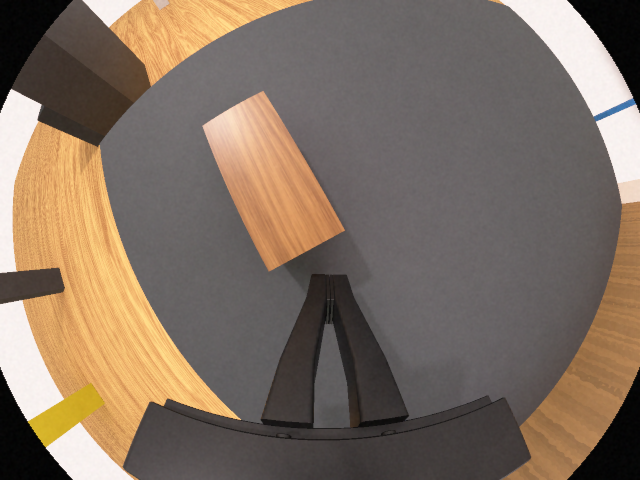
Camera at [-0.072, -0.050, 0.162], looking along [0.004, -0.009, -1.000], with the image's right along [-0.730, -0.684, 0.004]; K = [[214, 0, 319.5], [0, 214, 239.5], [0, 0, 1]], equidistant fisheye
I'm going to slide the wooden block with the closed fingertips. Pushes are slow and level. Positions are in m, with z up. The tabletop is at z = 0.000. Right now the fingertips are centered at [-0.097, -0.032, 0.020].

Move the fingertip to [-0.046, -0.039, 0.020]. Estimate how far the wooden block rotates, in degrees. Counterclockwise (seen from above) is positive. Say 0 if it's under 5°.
-12

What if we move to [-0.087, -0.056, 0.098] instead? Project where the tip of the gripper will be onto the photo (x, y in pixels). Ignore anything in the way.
[370, 260]
